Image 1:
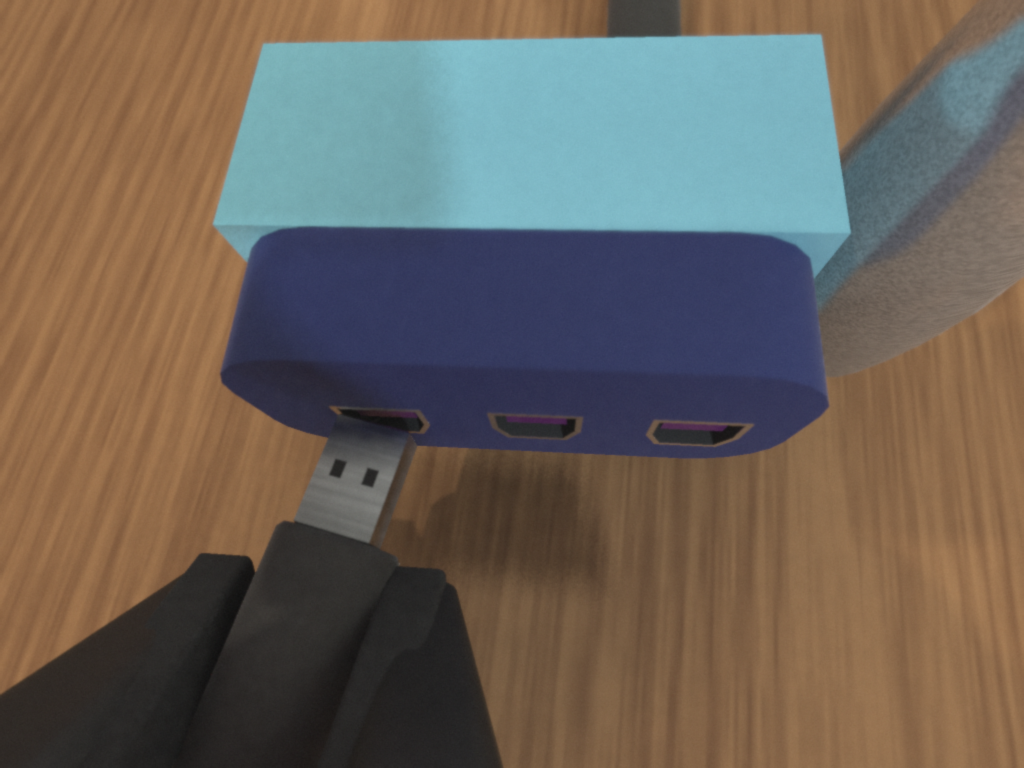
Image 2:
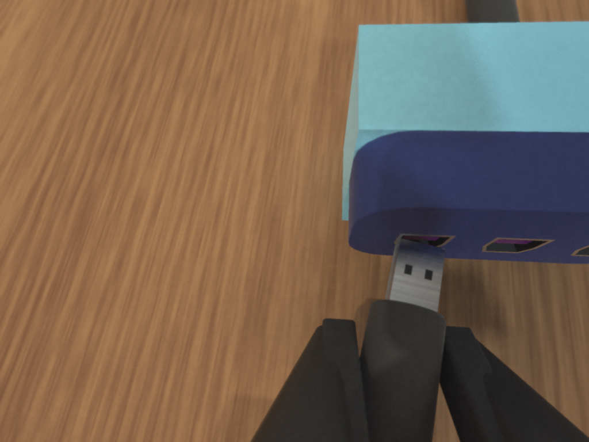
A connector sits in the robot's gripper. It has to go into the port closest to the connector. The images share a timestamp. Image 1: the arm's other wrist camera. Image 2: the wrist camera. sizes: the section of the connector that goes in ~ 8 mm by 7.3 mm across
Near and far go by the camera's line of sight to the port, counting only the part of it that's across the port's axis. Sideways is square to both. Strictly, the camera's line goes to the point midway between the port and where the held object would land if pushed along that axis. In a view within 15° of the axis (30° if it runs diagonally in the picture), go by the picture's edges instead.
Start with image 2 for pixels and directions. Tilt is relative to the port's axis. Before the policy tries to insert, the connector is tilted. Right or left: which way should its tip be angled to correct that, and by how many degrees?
Left, 11 degrees
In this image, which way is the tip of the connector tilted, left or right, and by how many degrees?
Right, 11 degrees
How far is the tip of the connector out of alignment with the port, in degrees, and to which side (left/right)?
11 degrees, right
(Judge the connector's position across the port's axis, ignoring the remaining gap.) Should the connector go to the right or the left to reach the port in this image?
The right
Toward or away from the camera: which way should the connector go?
Toward the camera
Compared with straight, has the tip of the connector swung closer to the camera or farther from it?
farther
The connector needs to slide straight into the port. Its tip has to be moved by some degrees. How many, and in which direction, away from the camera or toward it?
6 degrees, toward the camera.
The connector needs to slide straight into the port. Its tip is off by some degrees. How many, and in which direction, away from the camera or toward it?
6 degrees, away from the camera.
